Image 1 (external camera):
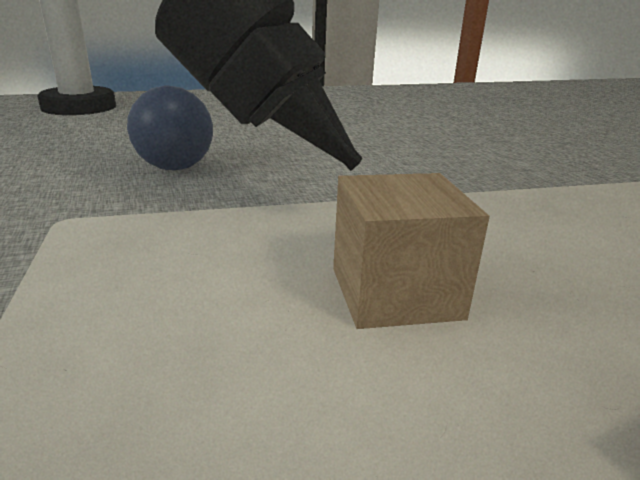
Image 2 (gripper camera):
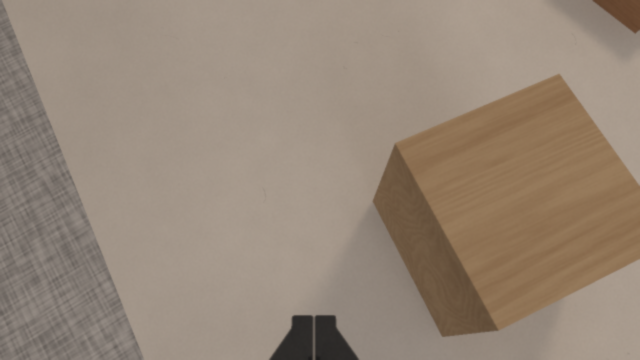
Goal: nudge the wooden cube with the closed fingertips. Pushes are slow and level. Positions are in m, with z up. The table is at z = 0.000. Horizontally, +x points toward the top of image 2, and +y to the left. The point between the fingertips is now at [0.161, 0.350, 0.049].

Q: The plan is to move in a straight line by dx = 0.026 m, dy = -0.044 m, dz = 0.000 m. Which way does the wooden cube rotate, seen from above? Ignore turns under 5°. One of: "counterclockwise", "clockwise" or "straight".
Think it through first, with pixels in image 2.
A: The push goes from [313, 325] to [463, 232].
In image 2, it goes mostly right.
The center of mass is at [495, 216]. Projected to the push's height, it's at [519, 198].
The push's line passes through the center of mass.
Pushing right, through the center of mass, slides it with almost no turn.
Answer: straight

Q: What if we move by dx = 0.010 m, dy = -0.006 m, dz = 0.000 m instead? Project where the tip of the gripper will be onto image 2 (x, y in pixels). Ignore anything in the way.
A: [335, 289]

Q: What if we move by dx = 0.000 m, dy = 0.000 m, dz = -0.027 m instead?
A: [313, 329]

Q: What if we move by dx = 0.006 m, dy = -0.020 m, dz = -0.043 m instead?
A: [369, 315]

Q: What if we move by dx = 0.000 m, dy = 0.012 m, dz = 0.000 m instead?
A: [269, 325]

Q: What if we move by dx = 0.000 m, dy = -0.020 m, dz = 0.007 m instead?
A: [391, 323]

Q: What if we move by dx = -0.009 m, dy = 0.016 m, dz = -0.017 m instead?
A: [259, 359]

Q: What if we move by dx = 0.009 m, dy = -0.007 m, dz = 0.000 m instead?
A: [337, 293]
